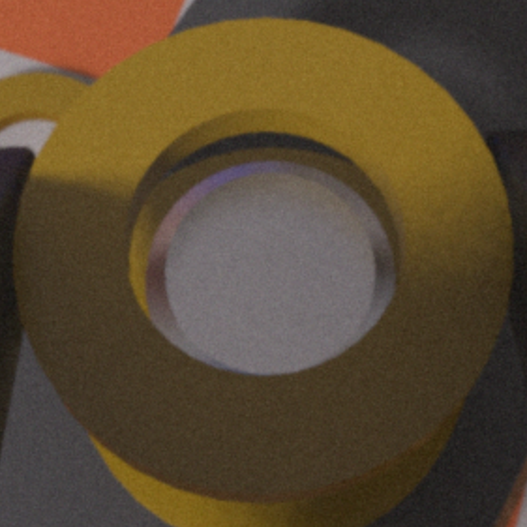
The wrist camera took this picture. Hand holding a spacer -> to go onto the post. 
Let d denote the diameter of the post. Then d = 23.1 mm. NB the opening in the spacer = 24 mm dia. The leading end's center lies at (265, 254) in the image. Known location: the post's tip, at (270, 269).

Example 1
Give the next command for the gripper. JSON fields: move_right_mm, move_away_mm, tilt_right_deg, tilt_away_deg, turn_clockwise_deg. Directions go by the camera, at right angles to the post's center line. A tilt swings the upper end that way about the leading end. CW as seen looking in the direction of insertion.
{"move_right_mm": 0.4, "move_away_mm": -0.1, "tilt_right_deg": 0, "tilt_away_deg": 0, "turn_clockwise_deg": 0}
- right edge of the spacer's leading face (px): (502, 245)
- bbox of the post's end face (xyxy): [165, 173, 374, 373]
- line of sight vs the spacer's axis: 19°
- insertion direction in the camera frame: [-0.03, 0.46, 0.89]
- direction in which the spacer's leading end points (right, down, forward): [-0.04, 0.47, 0.88]
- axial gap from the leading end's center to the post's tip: 4 mm
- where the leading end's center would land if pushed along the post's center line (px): (266, 268)
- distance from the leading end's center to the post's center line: 0 mm
